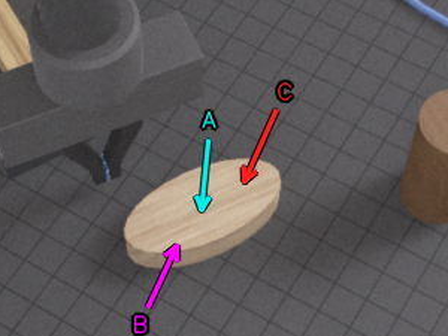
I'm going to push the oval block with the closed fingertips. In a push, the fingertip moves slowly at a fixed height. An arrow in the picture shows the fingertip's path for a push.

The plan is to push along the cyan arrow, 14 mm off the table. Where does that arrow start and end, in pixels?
From (208, 140) to (201, 209)

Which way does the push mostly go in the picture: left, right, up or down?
down

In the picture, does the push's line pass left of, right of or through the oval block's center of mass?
Through it

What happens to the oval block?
It slides along with almost no turn.
